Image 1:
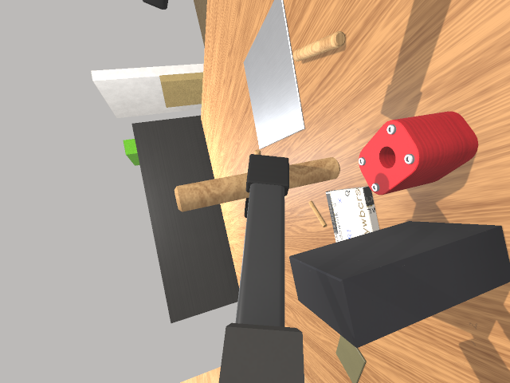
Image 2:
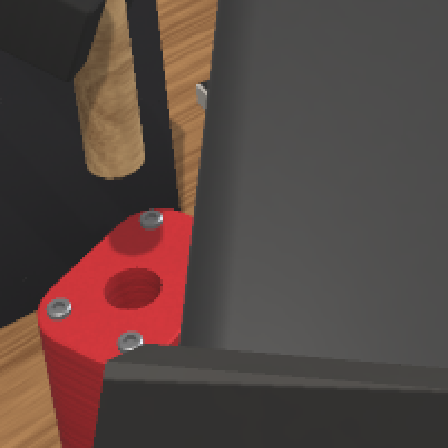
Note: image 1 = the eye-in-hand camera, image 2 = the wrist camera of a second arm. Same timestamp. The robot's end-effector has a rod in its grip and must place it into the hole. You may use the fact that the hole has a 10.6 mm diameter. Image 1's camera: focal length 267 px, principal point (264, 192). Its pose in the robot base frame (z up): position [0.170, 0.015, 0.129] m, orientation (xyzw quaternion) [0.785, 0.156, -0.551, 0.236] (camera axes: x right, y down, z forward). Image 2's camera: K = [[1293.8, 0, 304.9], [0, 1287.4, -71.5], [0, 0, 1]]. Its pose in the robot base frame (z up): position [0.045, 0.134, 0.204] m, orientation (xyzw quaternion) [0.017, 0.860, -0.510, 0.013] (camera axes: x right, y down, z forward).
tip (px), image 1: (335, 167)
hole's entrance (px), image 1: (387, 157)
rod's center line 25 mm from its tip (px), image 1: (284, 177)
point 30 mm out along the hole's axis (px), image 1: (332, 168)
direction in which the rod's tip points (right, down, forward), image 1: [0.94, -0.20, 0.28]
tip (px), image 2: (116, 164)
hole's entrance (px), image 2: (132, 288)
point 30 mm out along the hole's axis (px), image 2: (114, 158)
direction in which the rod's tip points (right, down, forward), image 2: [0.04, 0.88, 0.48]
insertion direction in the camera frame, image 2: [0.04, 0.88, 0.48]
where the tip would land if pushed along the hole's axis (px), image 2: (133, 288)
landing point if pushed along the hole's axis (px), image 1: (386, 157)
